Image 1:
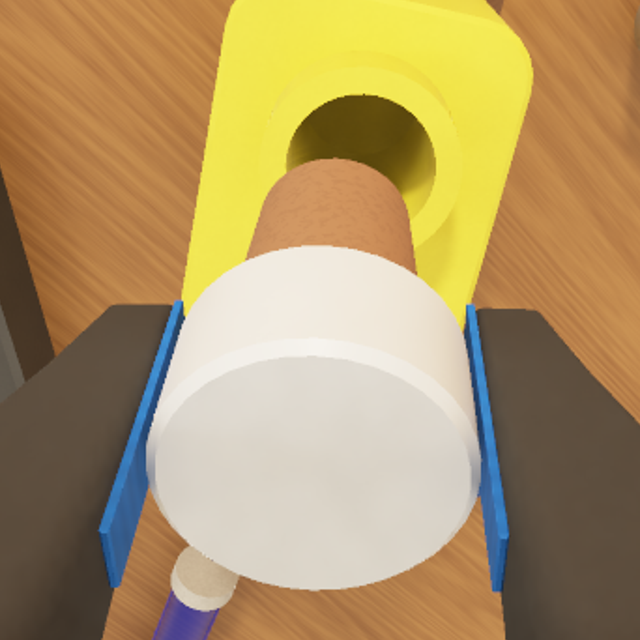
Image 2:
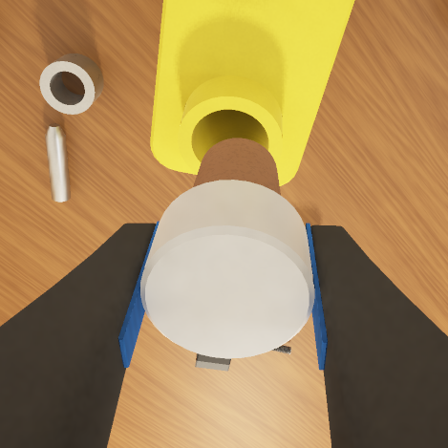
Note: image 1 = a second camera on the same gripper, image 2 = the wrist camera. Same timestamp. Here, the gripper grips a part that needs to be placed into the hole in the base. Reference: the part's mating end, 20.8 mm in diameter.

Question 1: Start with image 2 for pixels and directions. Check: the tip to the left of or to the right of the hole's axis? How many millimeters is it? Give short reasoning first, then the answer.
Tip at (238, 173), hole at (230, 144)
Gap along the axis ≈ 17.2 mm
Pushed straight in, it lands at (241, 136)
Its miss has a component of 10.9 px right
Scale that way ≈ 3.66 px/mm
Offset = 10.9 / 3.66 = 3.0 mm
Final answer: 3.0 mm right

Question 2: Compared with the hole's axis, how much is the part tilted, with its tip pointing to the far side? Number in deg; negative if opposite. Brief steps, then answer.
If it were straight, the part would be seen about 36° from end-on
It's seen about 28° from end-on
Its back end leans 36 - 28 = 8° to the near side, so its tip points to the far side
Final answer: 8

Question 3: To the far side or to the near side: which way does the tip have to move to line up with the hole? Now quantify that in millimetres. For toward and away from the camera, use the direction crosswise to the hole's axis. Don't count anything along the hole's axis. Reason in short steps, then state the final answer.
Image 2: tip at (238, 173), hole at (230, 144)
Image 1: tip at (334, 227), hole at (361, 168)
Let g be the gap along the axis, d the offset away from image 2's camera, and s the offset to the right in image 2
s ≈ 3.0 mm
In image 2 it looks 6.9 mm out along the axis: 0.55 g + 0.84 d - 0.02 s = 6.9
In image 1 it looks 7.4 mm out along the axis: 0.29 g - 0.95 d - 0.11 s = 7.4
Solving: g = 17.1 mm, d = -2.9 mm
Final answer: 2.9 mm to the far side
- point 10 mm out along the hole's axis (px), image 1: (360, 190)
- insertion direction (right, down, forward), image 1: [-0.01, -0.39, 0.92]
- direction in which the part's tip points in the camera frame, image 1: [0.01, -0.52, 0.85]
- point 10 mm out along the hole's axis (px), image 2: (227, 165)
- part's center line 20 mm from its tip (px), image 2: (234, 218)
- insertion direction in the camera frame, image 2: [0.02, -0.64, 0.77]
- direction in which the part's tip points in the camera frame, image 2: [0.01, -0.52, 0.85]
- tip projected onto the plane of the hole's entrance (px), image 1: (338, 185)
